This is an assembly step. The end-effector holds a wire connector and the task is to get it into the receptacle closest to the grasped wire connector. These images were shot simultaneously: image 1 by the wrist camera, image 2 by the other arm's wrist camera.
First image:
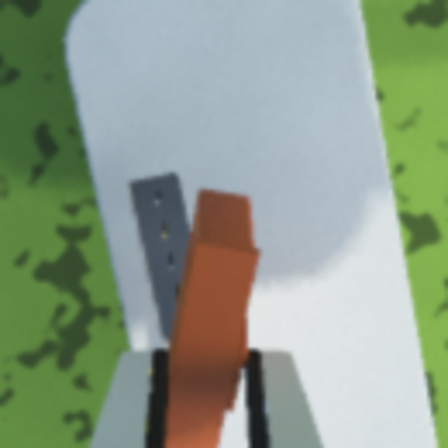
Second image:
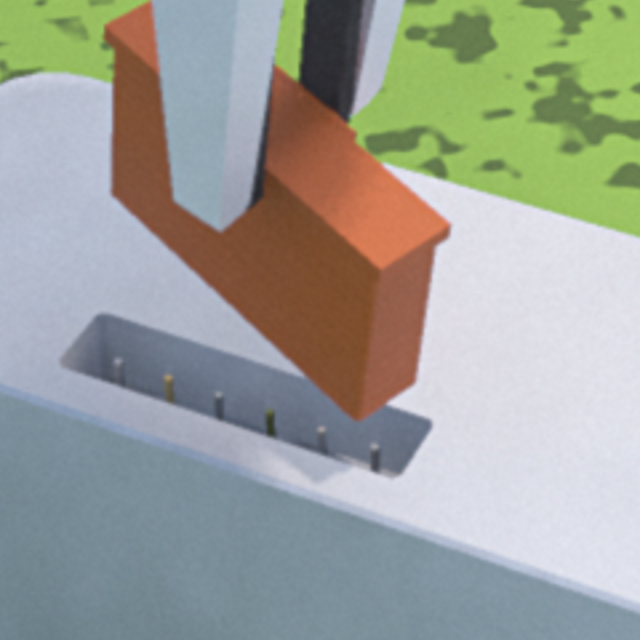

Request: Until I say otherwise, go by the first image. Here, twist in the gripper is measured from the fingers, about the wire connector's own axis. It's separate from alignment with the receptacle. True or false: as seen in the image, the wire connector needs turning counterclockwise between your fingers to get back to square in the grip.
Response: True

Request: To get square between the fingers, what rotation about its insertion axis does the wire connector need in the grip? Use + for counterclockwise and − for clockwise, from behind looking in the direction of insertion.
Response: 10°

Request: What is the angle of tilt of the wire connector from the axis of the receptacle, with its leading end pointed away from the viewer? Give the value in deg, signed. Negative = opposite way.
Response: -9

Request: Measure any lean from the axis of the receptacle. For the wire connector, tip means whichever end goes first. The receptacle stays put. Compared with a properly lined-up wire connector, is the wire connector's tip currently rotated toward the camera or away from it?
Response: The tip is rotated 9° toward the camera.

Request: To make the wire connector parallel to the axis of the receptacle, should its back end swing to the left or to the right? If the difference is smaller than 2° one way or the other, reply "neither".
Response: right

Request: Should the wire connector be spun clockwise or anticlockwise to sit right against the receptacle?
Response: anticlockwise

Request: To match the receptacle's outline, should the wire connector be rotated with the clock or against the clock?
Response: against

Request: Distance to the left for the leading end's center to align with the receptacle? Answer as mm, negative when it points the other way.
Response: 5
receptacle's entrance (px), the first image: (175, 286)
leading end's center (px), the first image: (203, 299)
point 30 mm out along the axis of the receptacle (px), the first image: (178, 345)
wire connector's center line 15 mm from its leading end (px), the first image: (203, 344)
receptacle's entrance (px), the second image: (243, 392)
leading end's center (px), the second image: (259, 285)
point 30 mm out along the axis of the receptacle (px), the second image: (228, 166)
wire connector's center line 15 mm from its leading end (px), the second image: (267, 185)
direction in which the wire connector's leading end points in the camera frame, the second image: [-0.09, 0.73, 0.68]
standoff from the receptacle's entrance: 11 mm
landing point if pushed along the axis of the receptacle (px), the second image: (263, 363)
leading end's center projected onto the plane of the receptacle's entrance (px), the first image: (201, 280)

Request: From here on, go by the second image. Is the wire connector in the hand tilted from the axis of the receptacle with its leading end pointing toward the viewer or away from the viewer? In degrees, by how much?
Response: 8° away
